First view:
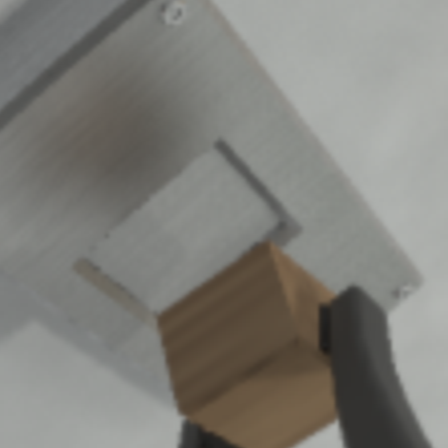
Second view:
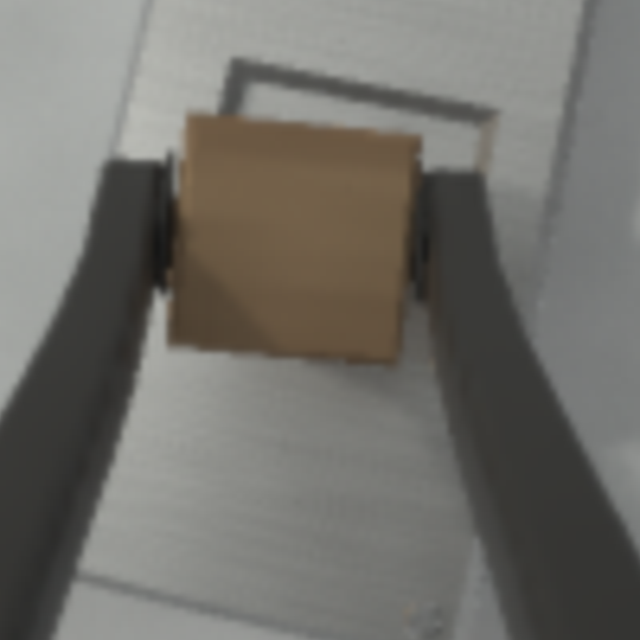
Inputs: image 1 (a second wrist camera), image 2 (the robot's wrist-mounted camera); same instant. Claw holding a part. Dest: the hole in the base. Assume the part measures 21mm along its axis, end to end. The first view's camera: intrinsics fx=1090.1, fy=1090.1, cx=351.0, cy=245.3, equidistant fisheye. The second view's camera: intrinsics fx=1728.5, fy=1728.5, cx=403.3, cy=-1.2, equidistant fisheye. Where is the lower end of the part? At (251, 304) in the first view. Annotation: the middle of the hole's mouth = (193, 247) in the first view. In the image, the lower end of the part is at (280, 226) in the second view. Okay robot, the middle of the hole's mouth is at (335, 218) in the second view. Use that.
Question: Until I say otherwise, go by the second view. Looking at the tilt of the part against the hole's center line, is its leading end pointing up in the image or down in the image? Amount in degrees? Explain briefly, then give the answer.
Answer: Leading end at (280, 226)
20 mm back along its center line: (294, 241)
If it were straight, that would be at (250, 206)
The difference has a component of 33.7 px down in the image
At about 10.49 px/mm, that's 33.7 / 10.49 = 3.2 mm
Its back end leans asin(3.2 / 20) = 9° that way, so its leading end points up in the image
=> Up, 9°
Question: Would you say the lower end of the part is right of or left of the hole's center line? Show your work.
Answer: Leading end at (280, 226), hole at (335, 218)
Gap along the axis ≈ 20.0 mm
Pushed straight in, it lands at (305, 241)
Its miss has a component of 29.8 px left
Scale that way ≈ 8.45 px/mm
Offset = 29.8 / 8.45 = 3.5 mm
=> Left
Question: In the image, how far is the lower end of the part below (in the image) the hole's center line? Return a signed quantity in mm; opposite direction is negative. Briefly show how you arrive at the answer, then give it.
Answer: Leading end at (280, 226), hole at (335, 218)
Gap along the axis ≈ 20.0 mm
Pushed straight in, it lands at (305, 241)
Its miss has a component of 22.4 px down in the image
Scale that way ≈ 8.46 px/mm
Offset = 22.4 / 8.46 = 2.6 mm
=> 2.6
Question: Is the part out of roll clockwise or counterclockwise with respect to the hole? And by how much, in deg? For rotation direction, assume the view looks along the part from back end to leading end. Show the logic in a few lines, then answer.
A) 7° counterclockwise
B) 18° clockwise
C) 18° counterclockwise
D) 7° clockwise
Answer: Across its leading end, its midline runs from (271, 321) to (290, 129)
Matched to the hole, that would run from (260, 320) to (301, 131)
So it's rolled about 7° counterclockwise
=> A
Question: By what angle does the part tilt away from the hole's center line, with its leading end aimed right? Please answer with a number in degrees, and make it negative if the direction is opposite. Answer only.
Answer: -12
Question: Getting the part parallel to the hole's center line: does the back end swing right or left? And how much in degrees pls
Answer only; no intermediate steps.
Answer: Left, 12°
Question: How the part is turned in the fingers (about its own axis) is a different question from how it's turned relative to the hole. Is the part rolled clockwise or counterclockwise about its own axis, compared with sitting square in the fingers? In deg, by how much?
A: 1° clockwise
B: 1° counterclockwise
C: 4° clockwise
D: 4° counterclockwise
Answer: C
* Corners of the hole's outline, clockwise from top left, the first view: (85, 265), (218, 151), (291, 231), (172, 332)
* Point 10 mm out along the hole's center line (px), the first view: (219, 284)
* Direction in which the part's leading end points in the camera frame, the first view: [-0.28, -0.70, 0.65]
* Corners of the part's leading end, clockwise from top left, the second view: (193, 120), (385, 138), (367, 329), (175, 312)
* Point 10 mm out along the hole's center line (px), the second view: (324, 210)
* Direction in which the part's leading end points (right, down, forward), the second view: [-0.13, 0.06, 0.99]
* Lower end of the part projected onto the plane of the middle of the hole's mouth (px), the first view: (197, 228)
